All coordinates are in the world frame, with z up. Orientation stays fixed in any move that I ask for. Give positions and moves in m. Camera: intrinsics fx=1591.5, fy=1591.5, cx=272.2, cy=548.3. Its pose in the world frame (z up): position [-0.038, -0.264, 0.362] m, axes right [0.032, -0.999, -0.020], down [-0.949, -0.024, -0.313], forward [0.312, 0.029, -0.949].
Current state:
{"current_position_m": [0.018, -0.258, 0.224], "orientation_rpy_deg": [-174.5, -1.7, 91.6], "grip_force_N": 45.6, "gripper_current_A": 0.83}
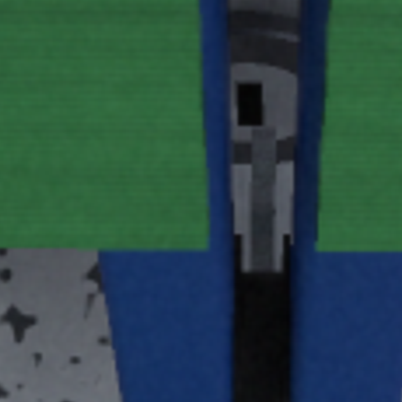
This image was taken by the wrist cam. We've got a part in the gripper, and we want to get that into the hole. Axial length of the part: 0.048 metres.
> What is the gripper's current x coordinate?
0.018 m

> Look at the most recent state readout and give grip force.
45.6 N

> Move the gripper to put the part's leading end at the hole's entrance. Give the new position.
[0.020, -0.257, 0.227]
